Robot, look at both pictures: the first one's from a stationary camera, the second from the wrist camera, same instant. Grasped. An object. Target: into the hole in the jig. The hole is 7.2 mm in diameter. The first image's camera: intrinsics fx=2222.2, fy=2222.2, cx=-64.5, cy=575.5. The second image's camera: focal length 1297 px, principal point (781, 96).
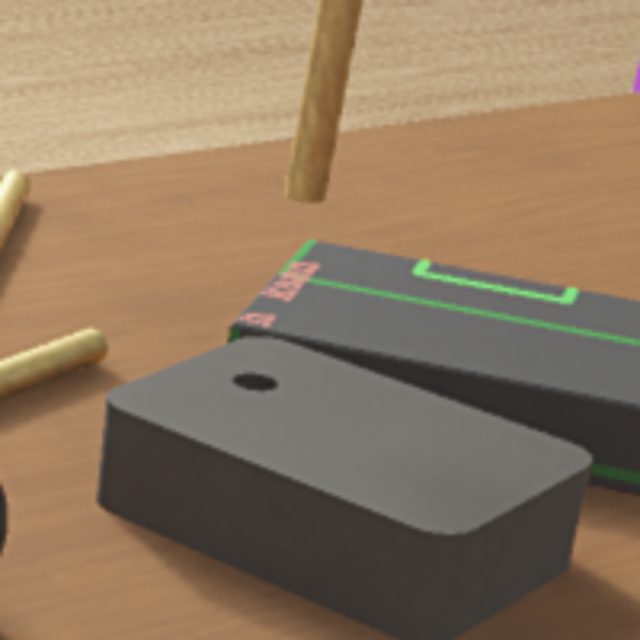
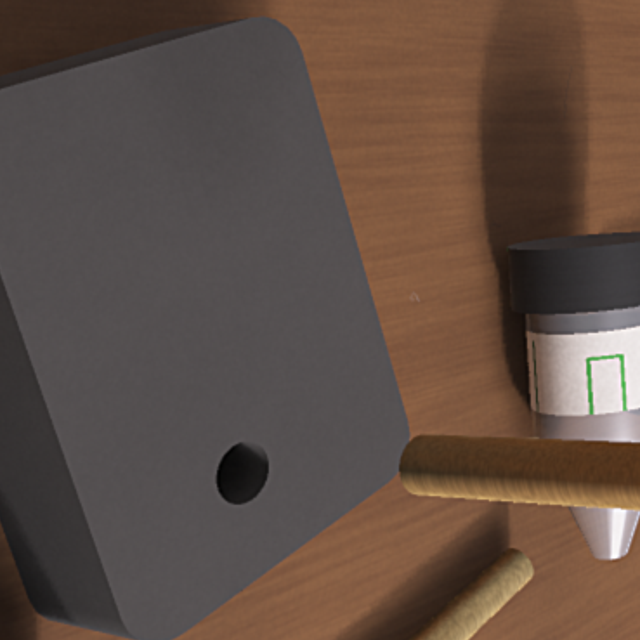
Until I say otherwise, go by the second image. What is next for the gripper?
Shift the object 2.9 mm toward the bottom of the picture and 2.7 mm to the far side. Then guide it straight in.
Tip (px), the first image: (304, 196)
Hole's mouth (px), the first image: (255, 382)
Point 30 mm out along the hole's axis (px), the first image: (280, 195)
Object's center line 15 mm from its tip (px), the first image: (323, 97)
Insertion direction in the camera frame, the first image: [-0.06, 0.88, 0.46]
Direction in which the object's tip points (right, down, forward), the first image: [-0.10, 0.87, 0.48]
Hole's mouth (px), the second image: (243, 472)
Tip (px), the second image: (421, 464)
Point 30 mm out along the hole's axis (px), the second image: (429, 494)
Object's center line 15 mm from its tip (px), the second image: (529, 470)
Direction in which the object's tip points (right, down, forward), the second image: [-0.85, 0.11, 0.52]
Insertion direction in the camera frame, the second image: [-0.86, 0.07, 0.50]
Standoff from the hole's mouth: 30.8 mm
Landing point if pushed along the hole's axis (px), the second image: (229, 444)
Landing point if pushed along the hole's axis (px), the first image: (278, 389)

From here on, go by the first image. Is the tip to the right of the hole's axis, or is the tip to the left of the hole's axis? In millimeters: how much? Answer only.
Right, 3.6 mm

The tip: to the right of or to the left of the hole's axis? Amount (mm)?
Right, 3.6 mm
